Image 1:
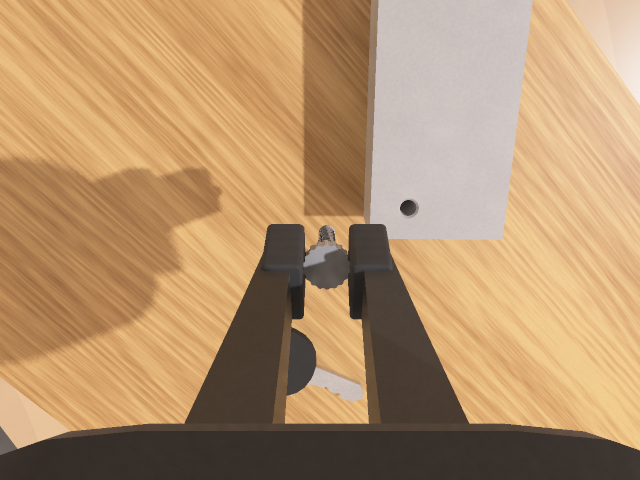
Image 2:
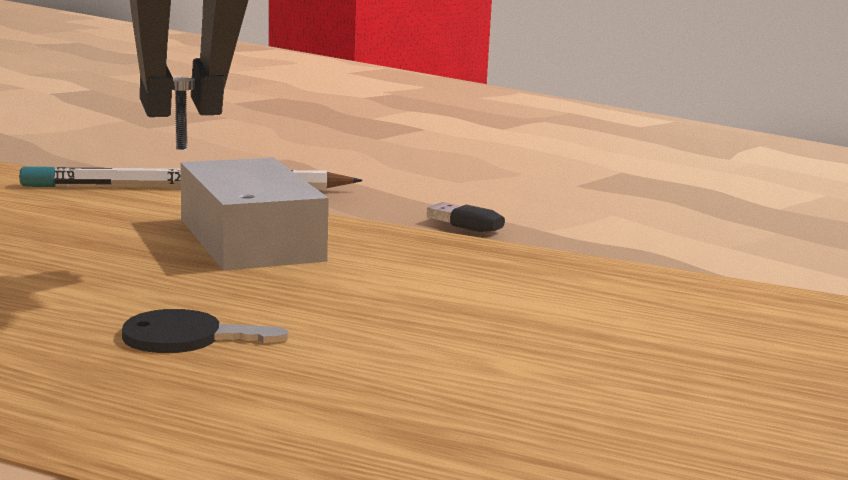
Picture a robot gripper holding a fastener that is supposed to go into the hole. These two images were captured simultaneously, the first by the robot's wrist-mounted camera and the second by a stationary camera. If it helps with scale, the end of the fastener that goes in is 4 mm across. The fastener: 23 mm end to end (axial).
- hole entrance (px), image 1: (408, 208)
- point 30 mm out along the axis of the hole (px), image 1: (429, 243)
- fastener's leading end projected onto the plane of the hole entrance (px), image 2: (182, 201)
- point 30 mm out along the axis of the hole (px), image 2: (246, 111)
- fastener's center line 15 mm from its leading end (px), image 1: (326, 253)
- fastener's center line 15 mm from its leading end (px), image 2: (180, 104)
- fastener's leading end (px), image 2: (181, 149)
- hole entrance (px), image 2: (246, 196)
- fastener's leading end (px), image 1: (326, 232)

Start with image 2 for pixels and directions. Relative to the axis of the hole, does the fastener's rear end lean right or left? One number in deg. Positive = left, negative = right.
0
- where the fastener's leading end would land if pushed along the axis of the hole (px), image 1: (326, 212)

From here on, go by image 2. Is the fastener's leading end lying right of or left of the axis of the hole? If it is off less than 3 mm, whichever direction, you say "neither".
left

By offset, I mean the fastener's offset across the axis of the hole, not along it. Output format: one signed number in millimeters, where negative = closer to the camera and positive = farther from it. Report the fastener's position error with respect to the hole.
-6.8

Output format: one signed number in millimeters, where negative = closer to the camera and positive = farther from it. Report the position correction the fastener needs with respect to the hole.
6.8
